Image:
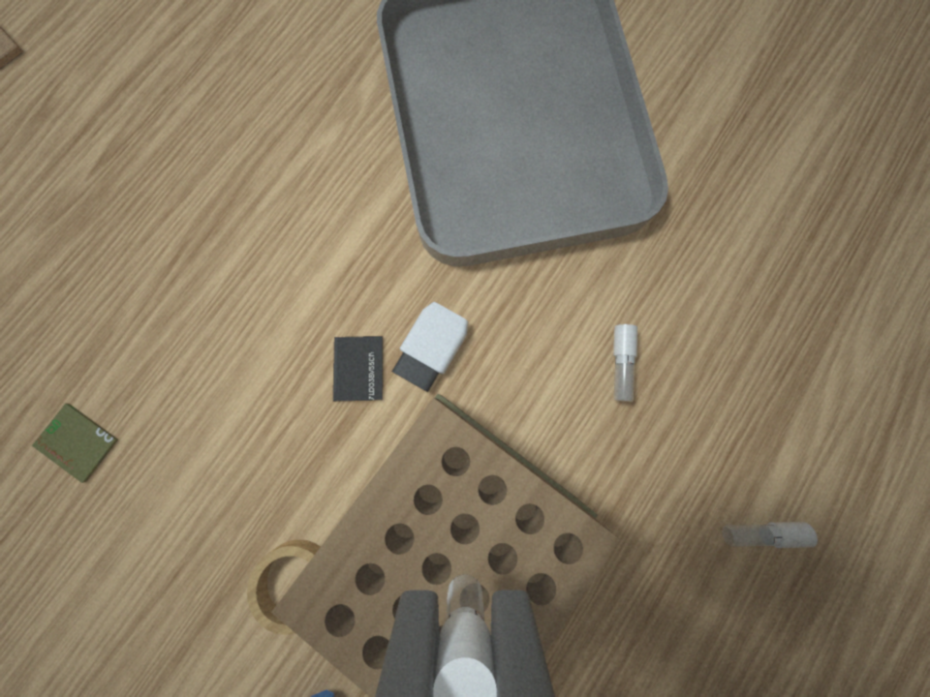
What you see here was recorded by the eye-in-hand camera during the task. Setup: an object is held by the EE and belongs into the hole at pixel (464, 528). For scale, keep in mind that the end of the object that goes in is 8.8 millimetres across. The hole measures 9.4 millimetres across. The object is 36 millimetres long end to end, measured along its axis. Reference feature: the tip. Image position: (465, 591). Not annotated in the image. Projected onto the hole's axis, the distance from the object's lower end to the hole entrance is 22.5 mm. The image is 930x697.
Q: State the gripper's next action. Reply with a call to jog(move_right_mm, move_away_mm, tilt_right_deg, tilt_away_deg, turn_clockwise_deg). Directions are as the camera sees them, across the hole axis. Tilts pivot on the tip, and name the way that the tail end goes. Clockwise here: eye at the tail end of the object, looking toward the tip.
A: jog(0.0, -8.6, 0, 0, 0)
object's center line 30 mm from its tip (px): (464, 667)
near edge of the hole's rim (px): (464, 513)
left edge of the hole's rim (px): (450, 528)
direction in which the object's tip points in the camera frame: [0.00, 0.15, 0.99]
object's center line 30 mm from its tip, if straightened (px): (465, 667)
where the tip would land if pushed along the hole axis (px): (465, 557)
